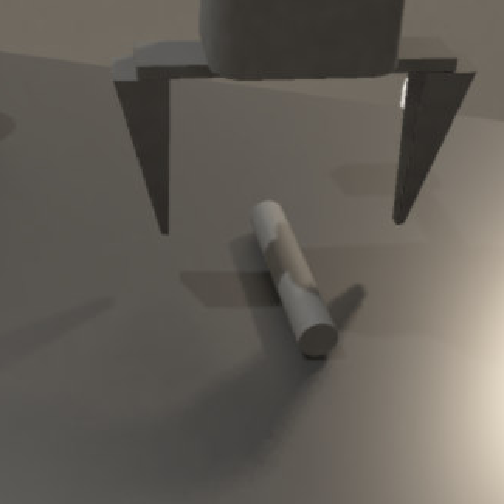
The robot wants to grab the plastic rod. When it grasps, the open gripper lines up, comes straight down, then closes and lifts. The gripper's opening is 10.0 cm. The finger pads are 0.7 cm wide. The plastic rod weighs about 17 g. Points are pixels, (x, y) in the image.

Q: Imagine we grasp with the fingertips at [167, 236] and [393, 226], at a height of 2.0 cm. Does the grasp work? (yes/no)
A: no
